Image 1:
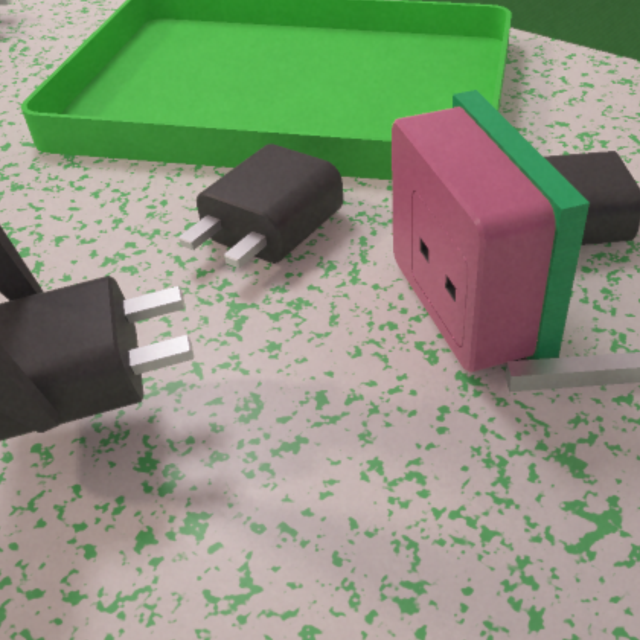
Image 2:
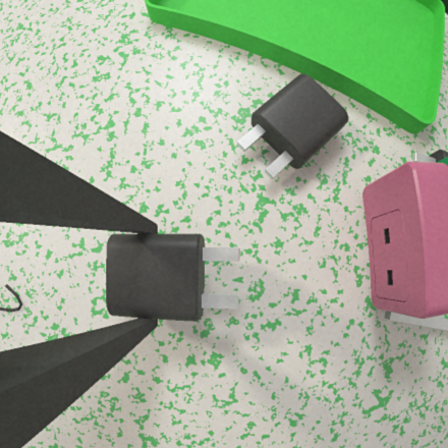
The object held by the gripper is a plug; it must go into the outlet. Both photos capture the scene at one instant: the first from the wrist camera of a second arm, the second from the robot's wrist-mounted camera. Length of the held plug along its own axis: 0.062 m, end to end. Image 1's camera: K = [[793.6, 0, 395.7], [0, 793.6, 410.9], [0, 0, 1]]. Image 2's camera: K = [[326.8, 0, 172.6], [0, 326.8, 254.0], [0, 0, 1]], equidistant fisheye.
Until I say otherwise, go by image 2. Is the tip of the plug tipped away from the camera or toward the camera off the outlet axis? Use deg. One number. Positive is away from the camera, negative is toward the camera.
-6

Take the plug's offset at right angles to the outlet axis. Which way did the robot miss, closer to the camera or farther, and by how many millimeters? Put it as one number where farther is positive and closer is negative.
-6.8 mm

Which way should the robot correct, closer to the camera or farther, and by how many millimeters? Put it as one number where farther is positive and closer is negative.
+6.8 mm

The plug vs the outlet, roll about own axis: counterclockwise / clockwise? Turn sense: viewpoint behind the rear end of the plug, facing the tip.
Clockwise

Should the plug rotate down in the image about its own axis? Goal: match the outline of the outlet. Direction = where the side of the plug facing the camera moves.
No

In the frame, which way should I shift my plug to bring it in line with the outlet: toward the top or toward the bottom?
top

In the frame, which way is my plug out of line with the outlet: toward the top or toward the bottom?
bottom

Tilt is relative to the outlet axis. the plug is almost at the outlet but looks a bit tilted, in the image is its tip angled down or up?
its tip is angled down.

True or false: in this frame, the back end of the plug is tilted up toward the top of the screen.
True
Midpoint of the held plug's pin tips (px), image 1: (187, 321)
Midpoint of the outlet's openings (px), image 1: (437, 268)
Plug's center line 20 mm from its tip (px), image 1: (120, 339)
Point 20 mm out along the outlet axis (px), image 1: (380, 282)
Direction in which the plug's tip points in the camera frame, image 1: [0.96, -0.27, 0.11]
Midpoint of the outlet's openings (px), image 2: (388, 256)
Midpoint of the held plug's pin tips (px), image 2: (239, 278)
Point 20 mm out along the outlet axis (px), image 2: (356, 259)
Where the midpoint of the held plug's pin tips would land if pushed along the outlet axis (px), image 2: (395, 265)
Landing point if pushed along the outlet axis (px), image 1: (443, 259)

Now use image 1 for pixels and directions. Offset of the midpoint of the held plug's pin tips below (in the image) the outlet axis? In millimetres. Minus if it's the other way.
-2.4

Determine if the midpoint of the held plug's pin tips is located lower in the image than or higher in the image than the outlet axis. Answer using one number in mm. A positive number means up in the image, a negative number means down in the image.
+2.4

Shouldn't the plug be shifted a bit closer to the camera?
No

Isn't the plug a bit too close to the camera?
Yes

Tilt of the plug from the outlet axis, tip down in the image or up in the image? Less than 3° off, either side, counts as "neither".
neither

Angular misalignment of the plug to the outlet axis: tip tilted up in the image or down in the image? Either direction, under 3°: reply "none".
none
